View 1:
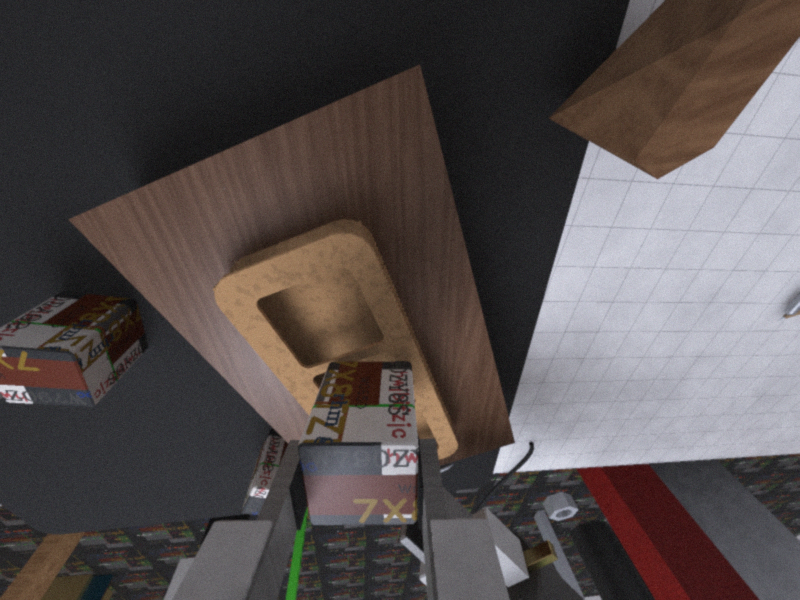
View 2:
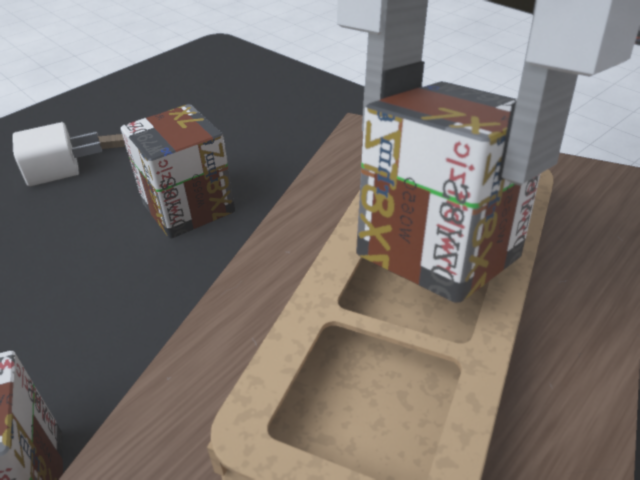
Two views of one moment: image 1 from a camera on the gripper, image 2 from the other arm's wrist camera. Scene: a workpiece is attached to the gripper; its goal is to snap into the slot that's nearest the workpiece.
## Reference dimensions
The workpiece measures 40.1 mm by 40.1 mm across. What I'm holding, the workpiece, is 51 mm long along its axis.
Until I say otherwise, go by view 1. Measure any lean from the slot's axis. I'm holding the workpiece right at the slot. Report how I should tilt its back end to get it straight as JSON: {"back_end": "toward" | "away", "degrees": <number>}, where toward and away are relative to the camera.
{"back_end": "away", "degrees": 11}
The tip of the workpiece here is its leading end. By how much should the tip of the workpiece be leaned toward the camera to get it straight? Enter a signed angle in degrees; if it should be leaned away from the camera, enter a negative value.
11°
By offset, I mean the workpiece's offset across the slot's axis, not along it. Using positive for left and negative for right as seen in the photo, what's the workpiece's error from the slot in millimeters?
-2.5 mm
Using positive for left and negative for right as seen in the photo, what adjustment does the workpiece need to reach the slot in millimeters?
+2.5 mm
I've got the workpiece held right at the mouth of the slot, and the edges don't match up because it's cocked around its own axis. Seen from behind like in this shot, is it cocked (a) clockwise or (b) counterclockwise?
a
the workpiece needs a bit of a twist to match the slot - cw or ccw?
ccw
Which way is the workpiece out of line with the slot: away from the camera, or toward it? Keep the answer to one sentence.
It is out of line toward the camera.
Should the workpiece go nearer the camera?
No
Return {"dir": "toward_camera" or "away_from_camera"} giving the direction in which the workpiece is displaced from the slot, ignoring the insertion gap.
{"dir": "toward_camera"}
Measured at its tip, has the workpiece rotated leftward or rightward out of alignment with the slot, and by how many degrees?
Rightward, 6°
